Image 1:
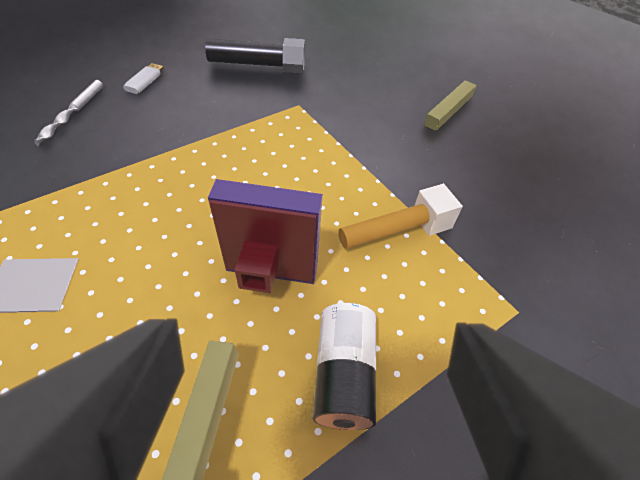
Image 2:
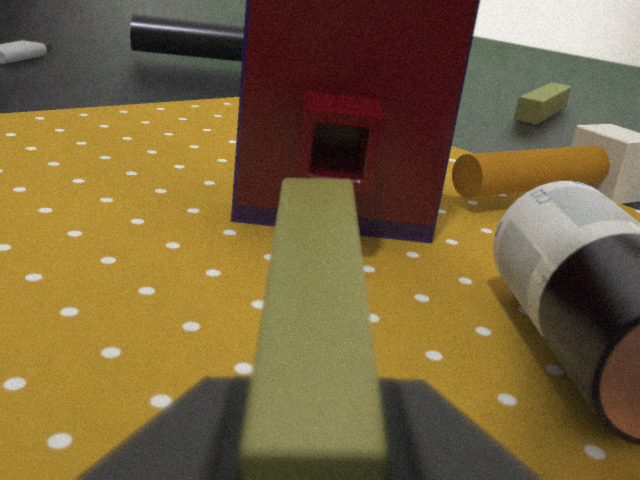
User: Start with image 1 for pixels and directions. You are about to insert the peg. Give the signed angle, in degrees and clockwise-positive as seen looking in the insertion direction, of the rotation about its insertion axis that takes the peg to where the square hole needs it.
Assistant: +6°

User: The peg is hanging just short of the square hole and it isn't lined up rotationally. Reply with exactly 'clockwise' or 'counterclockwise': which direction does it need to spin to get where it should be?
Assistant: clockwise

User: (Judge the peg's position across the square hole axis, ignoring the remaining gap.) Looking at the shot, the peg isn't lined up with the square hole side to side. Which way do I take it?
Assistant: Right

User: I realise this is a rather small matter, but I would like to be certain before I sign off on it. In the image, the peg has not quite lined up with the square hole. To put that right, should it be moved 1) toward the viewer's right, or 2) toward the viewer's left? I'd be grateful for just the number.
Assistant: 1

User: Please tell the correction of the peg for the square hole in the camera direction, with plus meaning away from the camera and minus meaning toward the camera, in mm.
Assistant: -1.9 mm

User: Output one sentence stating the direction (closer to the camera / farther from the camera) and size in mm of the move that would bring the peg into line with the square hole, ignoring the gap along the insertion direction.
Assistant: Move it 1.9 mm closer to the camera.

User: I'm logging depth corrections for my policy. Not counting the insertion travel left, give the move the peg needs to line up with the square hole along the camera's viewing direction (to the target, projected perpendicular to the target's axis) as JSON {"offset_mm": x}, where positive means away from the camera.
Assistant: {"offset_mm": -1.9}
